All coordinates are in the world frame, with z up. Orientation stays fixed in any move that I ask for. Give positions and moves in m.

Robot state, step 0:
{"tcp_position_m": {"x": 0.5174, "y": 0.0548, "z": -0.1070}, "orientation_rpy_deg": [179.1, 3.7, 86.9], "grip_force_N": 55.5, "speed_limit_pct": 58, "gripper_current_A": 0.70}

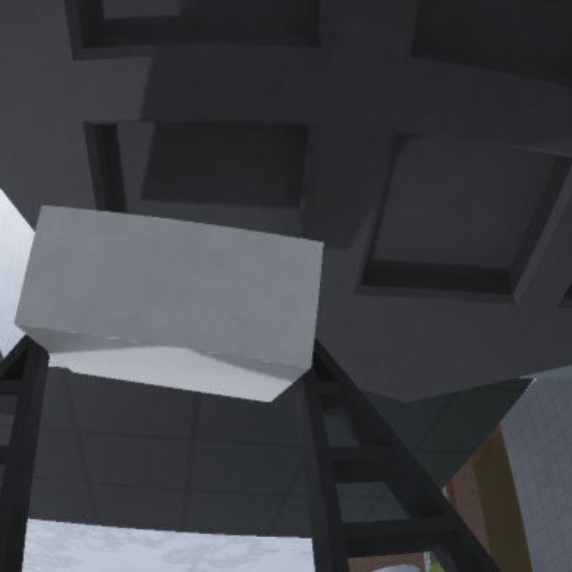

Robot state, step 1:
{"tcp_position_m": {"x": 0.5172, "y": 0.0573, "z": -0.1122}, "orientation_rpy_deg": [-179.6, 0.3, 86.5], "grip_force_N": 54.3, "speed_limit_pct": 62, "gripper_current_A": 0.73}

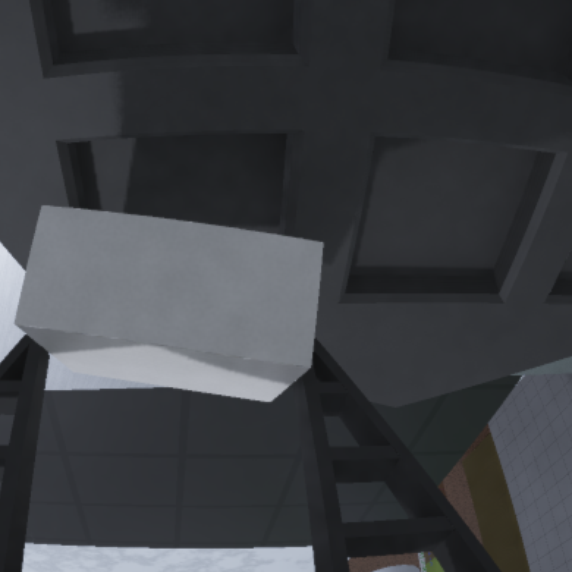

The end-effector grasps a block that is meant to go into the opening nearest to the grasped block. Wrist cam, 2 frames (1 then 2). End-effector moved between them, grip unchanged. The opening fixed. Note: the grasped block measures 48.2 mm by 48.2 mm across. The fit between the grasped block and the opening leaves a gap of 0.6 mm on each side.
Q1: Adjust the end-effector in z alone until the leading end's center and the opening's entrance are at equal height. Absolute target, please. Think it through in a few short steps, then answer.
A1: Now at {"x": 0.5172, "y": 0.0573, "z": -0.1122}
Move by {"x": 0.0000, "y": 0.0000, "z": -0.0215}
x: 0.5172 + 0.0000 = 0.5172
y: 0.0573 + 0.0000 = 0.0573
z: -0.1122 - 0.0215 = -0.1337
Answer: {"x": 0.5172, "y": 0.0573, "z": -0.1337}

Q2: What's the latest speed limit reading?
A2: 62%

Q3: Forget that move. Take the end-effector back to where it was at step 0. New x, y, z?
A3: {"x": 0.5174, "y": 0.0548, "z": -0.1070}

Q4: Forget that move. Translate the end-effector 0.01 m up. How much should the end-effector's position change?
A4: {"x": 0.0000, "y": 0.0000, "z": 0.0100}
